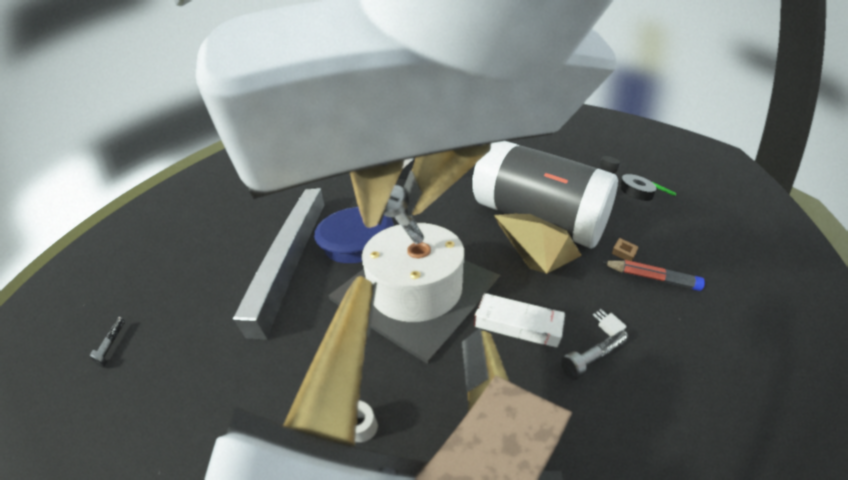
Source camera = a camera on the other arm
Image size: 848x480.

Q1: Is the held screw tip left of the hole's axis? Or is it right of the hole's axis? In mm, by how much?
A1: 0.0 mm
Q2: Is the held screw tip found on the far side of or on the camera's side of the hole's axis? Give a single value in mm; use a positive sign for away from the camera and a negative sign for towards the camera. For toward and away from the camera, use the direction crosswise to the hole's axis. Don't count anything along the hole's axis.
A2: +0.7
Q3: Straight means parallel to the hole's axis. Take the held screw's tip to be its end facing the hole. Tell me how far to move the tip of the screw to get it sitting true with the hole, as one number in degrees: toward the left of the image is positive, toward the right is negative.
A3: 16°
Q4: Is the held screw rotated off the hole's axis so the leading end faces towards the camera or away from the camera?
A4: Away
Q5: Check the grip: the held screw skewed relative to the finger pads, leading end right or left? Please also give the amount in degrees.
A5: Right, 25°
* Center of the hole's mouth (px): (418, 248)
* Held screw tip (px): (418, 238)
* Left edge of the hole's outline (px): (411, 248)
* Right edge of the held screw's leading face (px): (424, 237)
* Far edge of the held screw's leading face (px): (417, 232)
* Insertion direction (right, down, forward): [0.04, 0.81, 0.58]
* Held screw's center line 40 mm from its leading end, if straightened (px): (414, 176)
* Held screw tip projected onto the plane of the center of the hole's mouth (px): (418, 247)
